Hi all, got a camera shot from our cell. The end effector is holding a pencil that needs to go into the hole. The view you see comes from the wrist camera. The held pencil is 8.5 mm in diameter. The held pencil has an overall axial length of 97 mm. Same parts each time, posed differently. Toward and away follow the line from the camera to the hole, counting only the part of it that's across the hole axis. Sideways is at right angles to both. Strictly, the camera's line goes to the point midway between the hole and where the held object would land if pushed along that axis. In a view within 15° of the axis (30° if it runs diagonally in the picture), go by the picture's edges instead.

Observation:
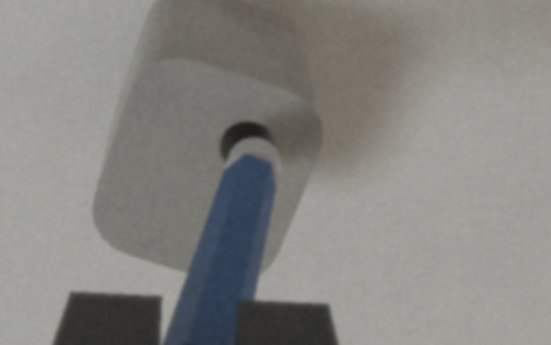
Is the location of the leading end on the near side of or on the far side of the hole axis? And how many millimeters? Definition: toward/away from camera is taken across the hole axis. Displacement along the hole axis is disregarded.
Near side, 0.8 mm
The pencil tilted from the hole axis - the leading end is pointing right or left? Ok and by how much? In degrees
Right, 5°
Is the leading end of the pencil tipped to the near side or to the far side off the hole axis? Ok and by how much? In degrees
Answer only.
Far side, 8°
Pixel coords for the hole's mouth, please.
(247, 147)

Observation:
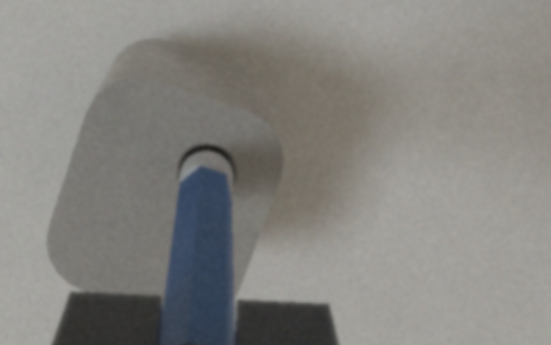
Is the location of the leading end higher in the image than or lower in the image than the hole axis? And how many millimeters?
Lower, 0.2 mm
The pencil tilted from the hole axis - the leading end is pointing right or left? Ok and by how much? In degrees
0°
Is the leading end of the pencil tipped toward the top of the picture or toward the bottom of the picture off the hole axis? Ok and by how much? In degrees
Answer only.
0°
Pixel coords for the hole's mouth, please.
(206, 172)

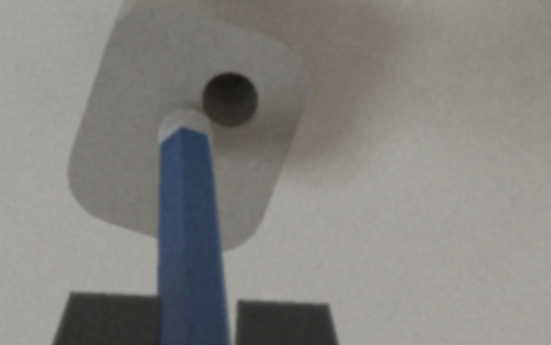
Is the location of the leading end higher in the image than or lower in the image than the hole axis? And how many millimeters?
Lower, 4.8 mm
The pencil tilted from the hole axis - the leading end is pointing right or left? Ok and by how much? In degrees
Left, 1°
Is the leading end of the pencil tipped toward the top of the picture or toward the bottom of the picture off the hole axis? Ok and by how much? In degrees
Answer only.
Up, 3°
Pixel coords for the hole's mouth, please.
(230, 100)

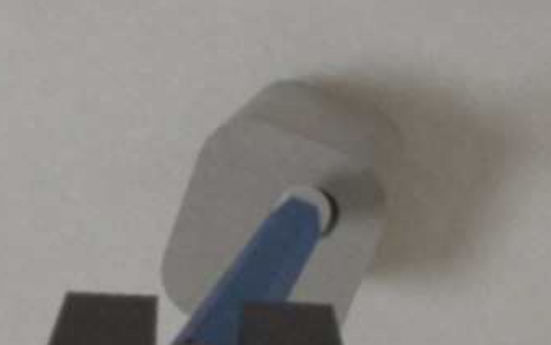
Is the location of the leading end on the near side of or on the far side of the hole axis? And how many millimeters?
Near side, 2.7 mm
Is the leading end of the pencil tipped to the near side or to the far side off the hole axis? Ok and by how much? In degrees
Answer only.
Far side, 3°
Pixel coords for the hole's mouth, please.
(311, 214)

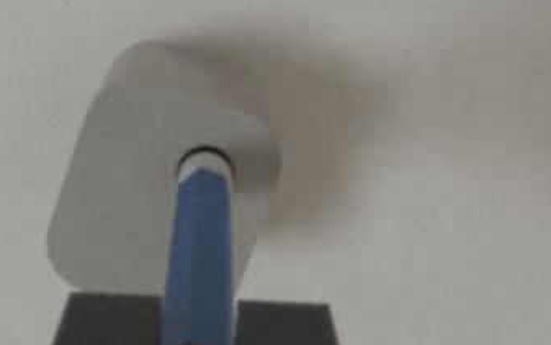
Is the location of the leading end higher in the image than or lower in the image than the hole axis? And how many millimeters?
0.0 mm
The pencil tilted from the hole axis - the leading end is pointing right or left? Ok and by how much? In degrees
0°
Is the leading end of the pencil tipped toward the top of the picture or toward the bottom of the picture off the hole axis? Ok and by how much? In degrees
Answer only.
0°
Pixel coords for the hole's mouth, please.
(205, 173)

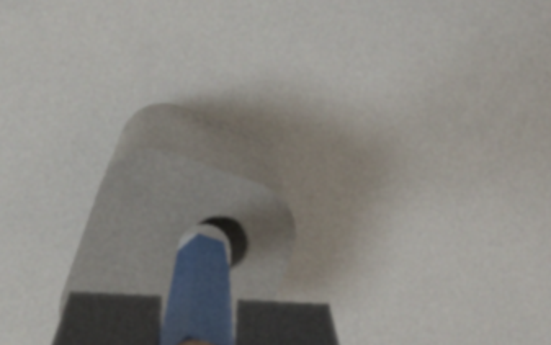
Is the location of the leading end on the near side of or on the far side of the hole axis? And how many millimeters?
Far side, 0.8 mm
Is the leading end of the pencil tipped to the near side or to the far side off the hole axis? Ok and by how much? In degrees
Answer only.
Far side, 8°
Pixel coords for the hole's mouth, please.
(219, 243)

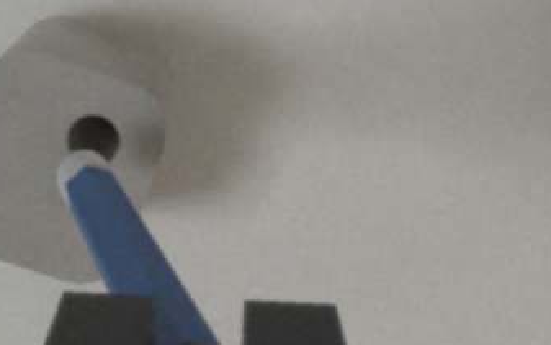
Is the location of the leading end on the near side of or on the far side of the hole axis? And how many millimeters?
Far side, 1.5 mm
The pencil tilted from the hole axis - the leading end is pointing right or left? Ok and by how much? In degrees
Left, 13°
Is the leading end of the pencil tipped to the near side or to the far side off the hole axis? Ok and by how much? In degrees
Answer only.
Far side, 6°
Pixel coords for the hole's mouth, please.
(93, 141)

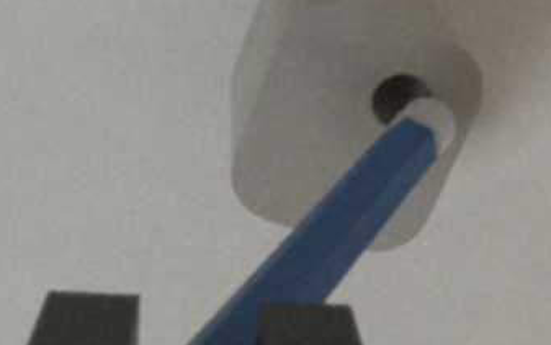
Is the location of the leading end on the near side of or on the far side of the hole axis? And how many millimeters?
Far side, 3.0 mm
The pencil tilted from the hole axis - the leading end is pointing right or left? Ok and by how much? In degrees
Right, 23°
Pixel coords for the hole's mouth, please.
(401, 102)
